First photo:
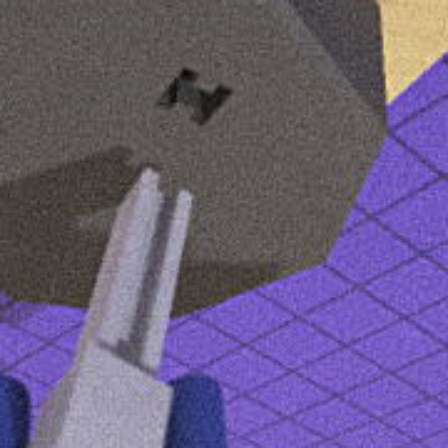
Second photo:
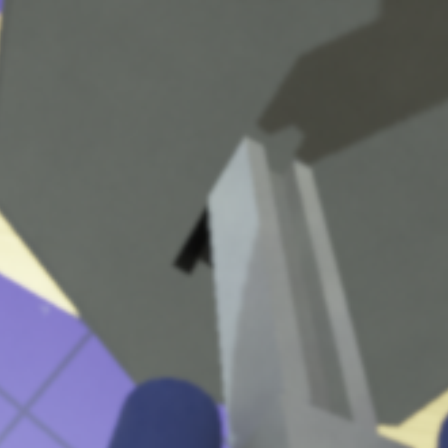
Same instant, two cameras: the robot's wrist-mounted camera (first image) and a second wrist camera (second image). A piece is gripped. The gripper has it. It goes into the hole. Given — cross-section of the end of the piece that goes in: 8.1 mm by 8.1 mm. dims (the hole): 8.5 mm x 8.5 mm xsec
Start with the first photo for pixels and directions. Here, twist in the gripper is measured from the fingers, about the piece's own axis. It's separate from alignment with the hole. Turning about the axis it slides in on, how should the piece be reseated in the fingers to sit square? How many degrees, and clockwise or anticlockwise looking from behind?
30 degrees anticlockwise
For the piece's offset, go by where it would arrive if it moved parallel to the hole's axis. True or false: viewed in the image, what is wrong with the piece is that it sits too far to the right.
False
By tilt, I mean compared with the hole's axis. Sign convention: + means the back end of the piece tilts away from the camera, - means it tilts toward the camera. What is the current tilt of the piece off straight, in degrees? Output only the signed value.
-21
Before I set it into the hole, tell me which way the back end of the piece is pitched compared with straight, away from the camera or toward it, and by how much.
Toward the camera by 21°
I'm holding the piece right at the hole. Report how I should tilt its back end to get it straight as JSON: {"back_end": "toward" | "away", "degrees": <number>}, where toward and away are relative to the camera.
{"back_end": "away", "degrees": 21}
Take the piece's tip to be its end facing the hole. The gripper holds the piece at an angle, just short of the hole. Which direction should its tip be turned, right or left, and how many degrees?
Left, 5 degrees
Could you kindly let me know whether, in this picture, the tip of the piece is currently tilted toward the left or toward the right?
The tip is tilted toward the right.
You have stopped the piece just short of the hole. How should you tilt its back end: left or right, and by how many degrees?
Right, 5°
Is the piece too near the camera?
No
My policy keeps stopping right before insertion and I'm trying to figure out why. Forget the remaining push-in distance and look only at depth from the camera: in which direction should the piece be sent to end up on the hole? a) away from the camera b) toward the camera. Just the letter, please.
b
